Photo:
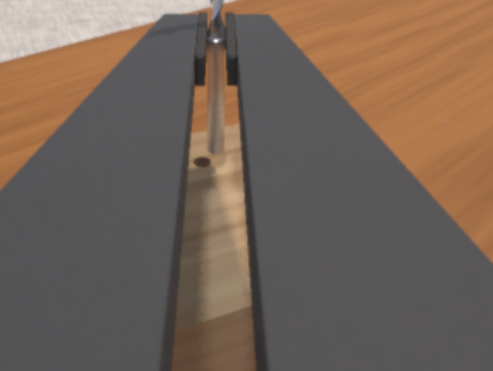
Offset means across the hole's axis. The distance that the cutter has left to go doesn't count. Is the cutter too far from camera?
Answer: No
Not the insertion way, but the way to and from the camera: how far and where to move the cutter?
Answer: 1.7 mm farther from the camera
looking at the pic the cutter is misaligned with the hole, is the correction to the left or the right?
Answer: to the left
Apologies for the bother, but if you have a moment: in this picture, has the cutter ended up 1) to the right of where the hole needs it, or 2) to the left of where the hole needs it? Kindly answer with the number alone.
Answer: 1
